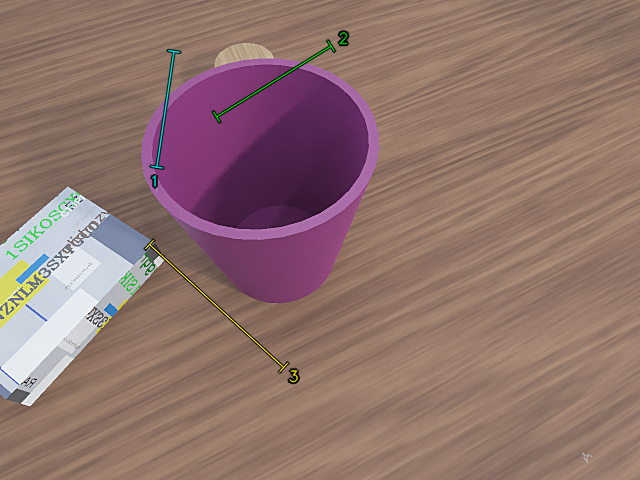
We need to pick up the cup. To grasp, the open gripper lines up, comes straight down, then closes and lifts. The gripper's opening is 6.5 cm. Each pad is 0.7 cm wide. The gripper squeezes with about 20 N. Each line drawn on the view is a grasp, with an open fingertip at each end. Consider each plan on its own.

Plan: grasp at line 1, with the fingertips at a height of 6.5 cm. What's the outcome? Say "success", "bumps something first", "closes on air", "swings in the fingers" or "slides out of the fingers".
bumps something first

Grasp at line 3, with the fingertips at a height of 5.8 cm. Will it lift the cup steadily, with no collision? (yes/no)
no
